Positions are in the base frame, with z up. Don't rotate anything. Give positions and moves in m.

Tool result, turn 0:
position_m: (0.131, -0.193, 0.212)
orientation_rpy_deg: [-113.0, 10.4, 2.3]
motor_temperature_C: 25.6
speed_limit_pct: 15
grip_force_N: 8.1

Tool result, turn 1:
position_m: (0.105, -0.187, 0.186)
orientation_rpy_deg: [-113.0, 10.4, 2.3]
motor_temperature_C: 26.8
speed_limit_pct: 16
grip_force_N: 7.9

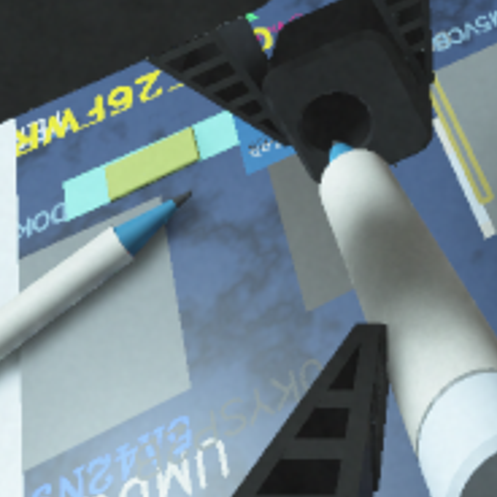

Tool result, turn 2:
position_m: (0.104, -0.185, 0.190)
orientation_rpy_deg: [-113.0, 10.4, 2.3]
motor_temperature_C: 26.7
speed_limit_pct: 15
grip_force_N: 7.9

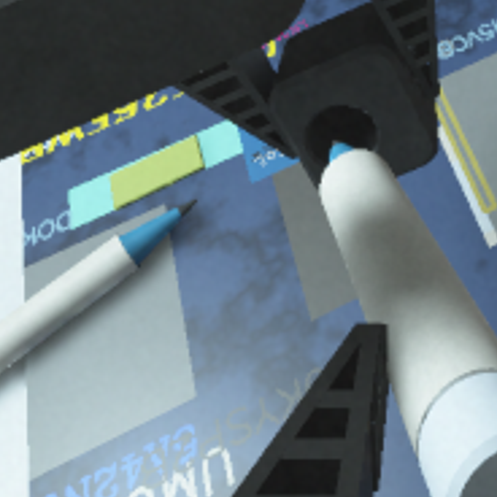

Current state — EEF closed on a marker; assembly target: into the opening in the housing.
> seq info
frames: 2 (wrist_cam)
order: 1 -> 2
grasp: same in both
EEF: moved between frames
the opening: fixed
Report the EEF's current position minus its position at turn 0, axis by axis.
(-0.027, 0.008, -0.022)
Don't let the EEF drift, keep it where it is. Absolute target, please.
(0.104, -0.185, 0.190)
